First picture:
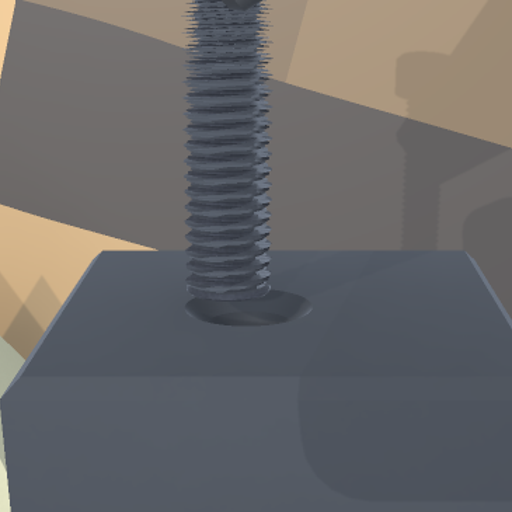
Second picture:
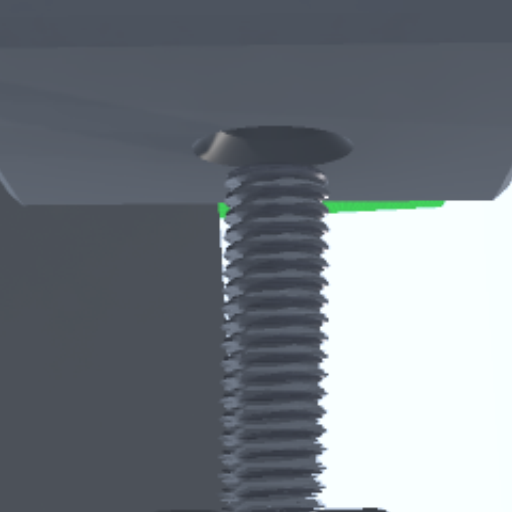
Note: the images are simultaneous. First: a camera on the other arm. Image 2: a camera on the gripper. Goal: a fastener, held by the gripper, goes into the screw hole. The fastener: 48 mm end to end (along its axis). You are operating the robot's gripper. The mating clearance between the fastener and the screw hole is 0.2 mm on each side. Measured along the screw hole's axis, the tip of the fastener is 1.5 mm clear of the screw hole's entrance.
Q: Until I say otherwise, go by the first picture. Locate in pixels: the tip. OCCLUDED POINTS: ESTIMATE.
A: x=228, y=291

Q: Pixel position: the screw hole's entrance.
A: x=248, y=306

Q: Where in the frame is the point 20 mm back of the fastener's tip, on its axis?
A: x=227, y=67

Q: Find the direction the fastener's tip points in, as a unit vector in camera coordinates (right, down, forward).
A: [-0.02, 0.94, 0.33]

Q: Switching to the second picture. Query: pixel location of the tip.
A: x=277, y=175

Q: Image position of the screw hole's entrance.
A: x=272, y=148

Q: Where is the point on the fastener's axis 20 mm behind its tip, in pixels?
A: x=272, y=442

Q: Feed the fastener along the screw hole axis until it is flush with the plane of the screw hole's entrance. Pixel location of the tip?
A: x=277, y=155

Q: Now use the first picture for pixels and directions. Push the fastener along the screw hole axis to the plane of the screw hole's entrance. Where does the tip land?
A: x=228, y=307

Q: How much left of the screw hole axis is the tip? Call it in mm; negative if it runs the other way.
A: 1.9

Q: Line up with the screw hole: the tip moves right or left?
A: right

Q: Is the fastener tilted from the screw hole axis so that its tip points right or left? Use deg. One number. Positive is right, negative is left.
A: -1

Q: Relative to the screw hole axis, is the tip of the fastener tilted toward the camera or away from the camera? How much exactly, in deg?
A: toward, 2°

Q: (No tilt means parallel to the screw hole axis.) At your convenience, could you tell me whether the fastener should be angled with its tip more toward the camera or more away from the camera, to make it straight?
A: Away
